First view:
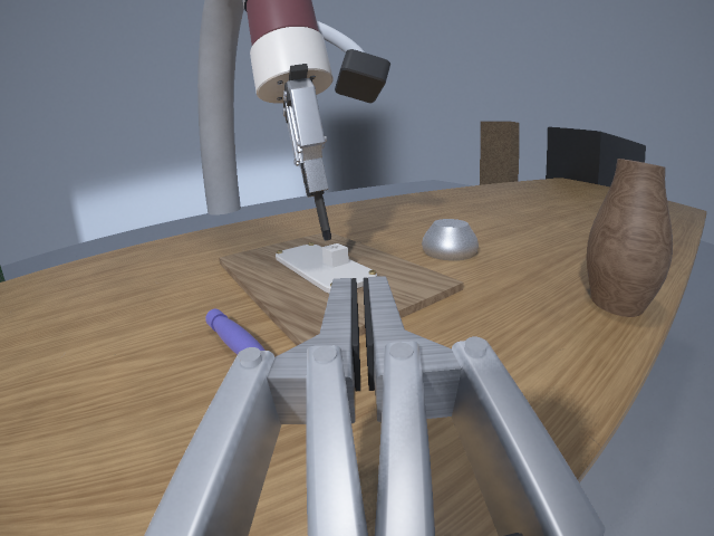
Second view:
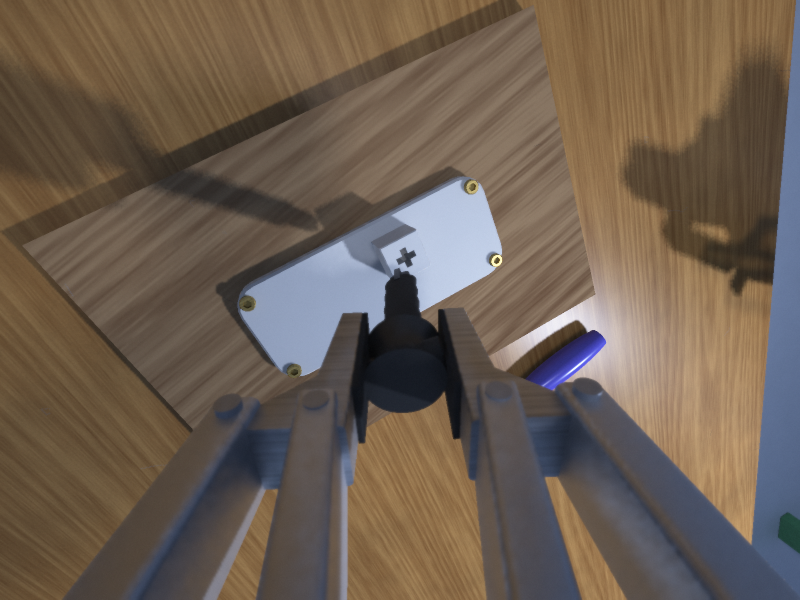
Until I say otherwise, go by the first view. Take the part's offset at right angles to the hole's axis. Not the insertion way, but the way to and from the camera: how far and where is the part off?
3.4 mm too far from the camera
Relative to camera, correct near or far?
Near
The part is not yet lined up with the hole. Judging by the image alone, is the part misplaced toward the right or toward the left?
Toward the left
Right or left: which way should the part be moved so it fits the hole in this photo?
right
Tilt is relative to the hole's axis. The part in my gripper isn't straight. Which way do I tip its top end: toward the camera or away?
Toward the camera.
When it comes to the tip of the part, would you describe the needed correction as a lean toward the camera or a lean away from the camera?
Away
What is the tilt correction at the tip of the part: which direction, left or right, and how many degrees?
Left, 8°
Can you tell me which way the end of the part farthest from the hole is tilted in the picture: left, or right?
Left
